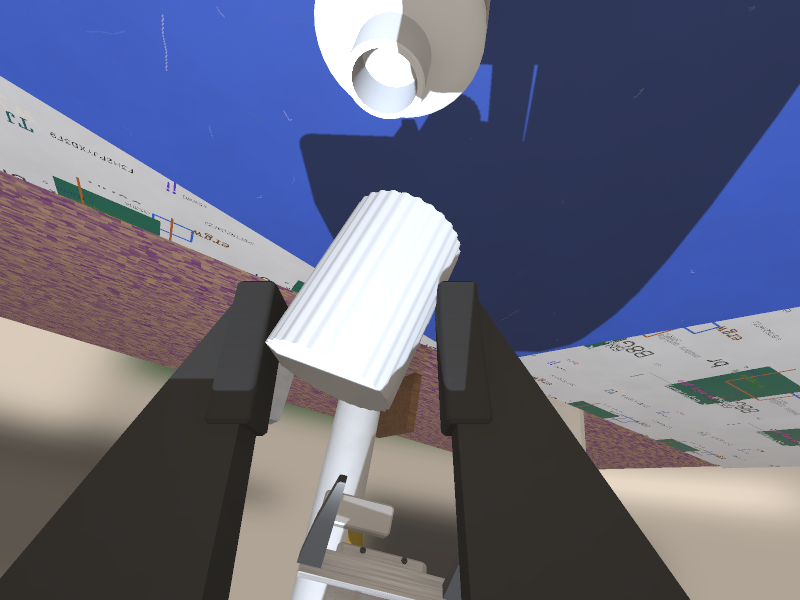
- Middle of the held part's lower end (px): (406, 234)
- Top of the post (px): (384, 83)
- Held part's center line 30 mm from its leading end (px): (329, 372)
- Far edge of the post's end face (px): (377, 118)
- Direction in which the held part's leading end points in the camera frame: [0.41, -0.79, 0.47]
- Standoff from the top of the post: 26.5 mm
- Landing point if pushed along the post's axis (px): (425, 143)
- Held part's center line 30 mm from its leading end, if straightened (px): (375, 386)
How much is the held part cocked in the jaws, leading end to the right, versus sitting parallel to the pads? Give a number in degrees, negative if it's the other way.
23.9
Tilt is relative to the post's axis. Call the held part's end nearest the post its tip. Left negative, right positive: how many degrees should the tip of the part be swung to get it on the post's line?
-14.1°
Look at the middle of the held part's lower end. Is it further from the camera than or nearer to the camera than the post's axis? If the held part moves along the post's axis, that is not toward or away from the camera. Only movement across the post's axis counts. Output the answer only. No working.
Further
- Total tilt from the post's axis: 14.3°
